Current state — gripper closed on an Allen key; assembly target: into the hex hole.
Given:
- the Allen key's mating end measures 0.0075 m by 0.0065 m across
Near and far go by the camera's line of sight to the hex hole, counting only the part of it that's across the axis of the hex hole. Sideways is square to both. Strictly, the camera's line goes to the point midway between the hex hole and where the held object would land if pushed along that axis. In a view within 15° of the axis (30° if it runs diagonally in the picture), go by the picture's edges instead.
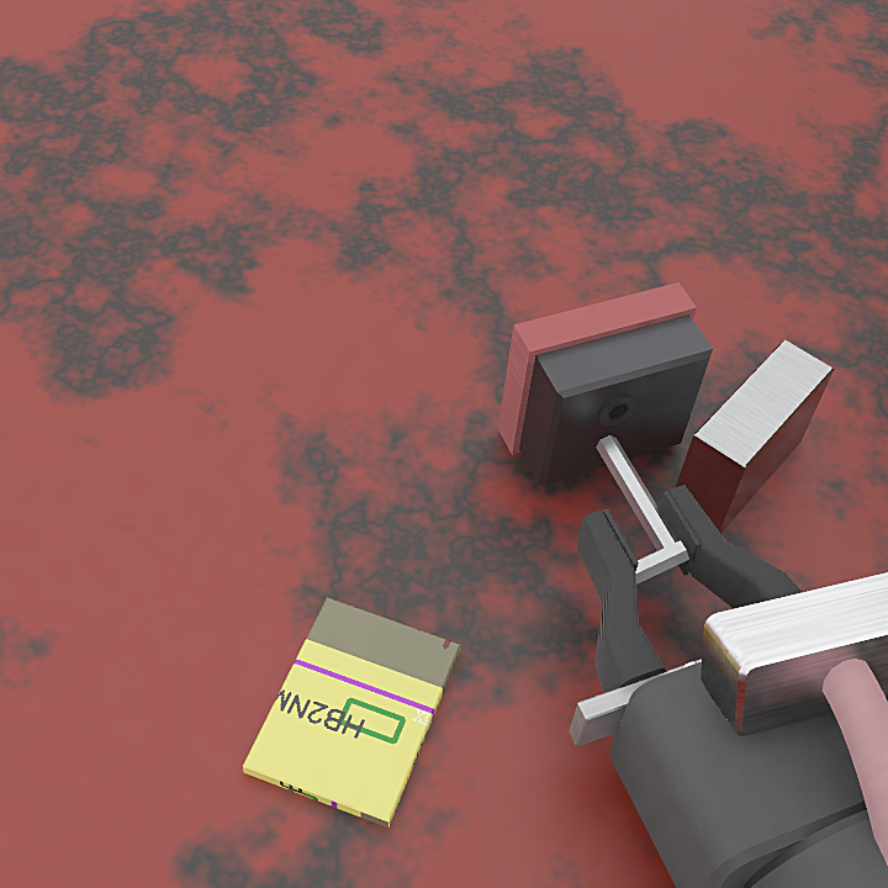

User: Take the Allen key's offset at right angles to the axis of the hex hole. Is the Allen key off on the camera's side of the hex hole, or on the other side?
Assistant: the other side
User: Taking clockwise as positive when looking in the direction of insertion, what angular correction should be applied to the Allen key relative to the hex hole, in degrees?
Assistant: 16°
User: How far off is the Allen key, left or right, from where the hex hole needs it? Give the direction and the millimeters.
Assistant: 8.9 mm left
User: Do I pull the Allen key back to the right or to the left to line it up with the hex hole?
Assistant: right
